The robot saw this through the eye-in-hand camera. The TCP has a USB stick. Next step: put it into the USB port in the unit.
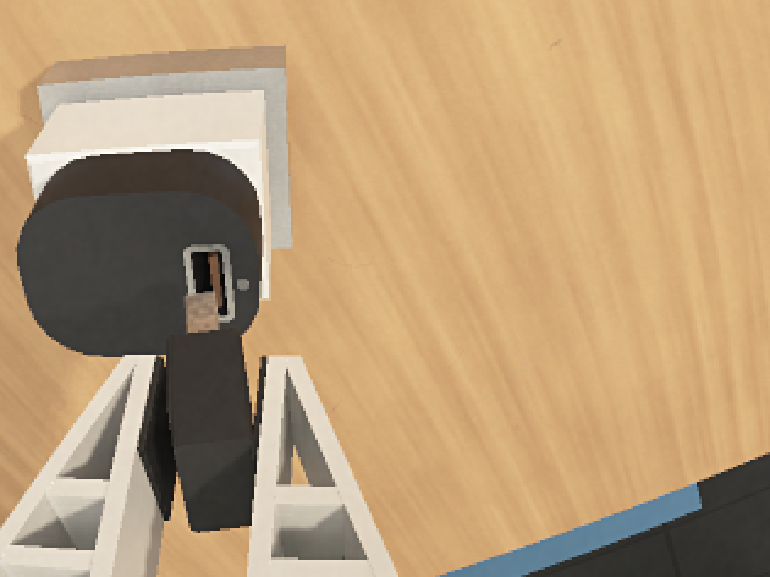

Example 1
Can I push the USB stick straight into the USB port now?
No. Swing the USB stick's tail end 7.3 degrees left and 2.1 degrees away from the camera, pivoting on its tip. Then slide it straight in.
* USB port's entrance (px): (209, 284)
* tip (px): (204, 326)
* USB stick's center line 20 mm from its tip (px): (212, 417)
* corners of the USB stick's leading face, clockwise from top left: (184, 294), (215, 290), (223, 356), (193, 359)
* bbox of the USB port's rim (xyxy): [190, 250, 228, 317]
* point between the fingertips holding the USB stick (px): (219, 396)
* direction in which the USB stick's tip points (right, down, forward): [-0.19, -0.62, 0.76]
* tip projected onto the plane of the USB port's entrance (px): (209, 284)
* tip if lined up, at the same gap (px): (204, 326)
